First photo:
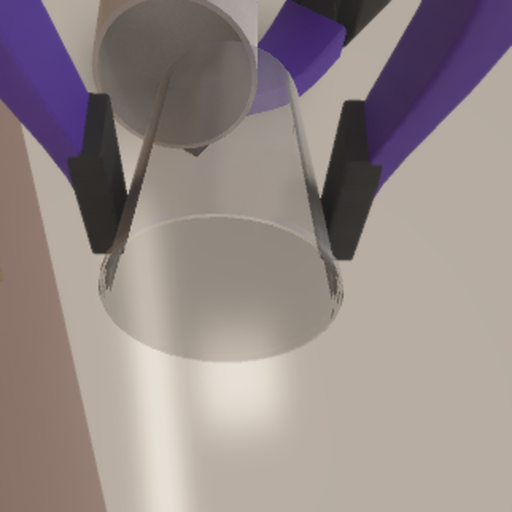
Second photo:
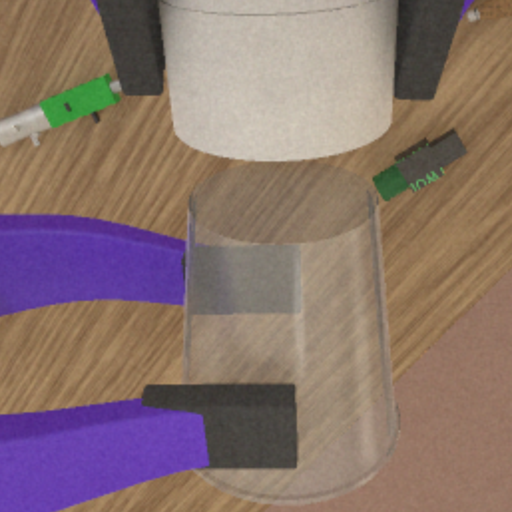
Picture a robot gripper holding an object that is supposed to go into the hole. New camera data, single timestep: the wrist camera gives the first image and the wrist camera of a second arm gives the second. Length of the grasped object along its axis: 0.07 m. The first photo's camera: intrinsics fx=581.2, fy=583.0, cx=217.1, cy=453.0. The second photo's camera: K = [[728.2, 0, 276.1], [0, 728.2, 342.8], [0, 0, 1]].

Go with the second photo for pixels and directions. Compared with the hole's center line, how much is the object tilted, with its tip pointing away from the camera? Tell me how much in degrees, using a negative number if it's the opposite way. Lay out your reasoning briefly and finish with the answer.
Tip at [283, 198]
50 mm back along its center line: [286, 364]
If it were straight, that would be at [288, 364]
The difference has a component of 0.7 px away from the camera
At about 2.24 px/mm, that's 0.7 / 2.24 = 0.3 mm
Its tail end leans asin(0.3 / 50) = 0° that way
Final answer: 0
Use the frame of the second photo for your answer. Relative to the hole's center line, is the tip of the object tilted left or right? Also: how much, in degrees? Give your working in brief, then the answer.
Tip at [283, 198]
50 mm back along its center line: [286, 364]
If it were straight, that would be at [288, 364]
The difference has a component of 2.5 px left
At about 3.62 px/mm, that's 2.5 / 3.62 = 0.7 mm
Its tail end leans asin(0.7 / 50) = 1° that way, so its tip points right
Final answer: Right, 1 deg
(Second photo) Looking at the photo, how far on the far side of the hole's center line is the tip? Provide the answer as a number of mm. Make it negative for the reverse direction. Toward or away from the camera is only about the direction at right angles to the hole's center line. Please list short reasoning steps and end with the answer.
The second photo: tip at [283, 198], hole at [282, 118]
The first photo: tip at [227, 112], hole at [175, 80]
Let g be the gap along the axis, d the offset away from the second photo's camera, and s the offset to the right in the second photo
s ≈ -0.5 mm
In the second photo it looks 17.9 mm out along the axis: 0.94 g - 0.33 d = 17.9
In the first photo it looks 17.0 mm across the axis (right is positive): -1.0 d + 0.08 s = 17.0
Solving: g = 13.1 mm, d = -17.0 mm
Final answer: -17.0
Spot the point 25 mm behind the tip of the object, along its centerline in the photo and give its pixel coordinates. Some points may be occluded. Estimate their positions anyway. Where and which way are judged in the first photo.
[225, 174]
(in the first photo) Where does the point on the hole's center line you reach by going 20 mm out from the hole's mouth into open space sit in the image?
[172, 127]
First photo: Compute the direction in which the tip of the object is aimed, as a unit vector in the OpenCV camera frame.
[0.03, -0.94, 0.35]
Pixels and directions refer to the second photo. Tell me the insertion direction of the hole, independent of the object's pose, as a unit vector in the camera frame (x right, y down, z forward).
[-0.04, -0.80, -0.59]
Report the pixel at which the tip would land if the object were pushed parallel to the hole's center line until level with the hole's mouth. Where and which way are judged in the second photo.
[281, 144]
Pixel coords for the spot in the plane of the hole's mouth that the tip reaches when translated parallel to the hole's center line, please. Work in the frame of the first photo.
[228, 82]
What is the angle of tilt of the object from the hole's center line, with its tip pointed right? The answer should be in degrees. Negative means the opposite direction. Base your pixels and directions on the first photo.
0
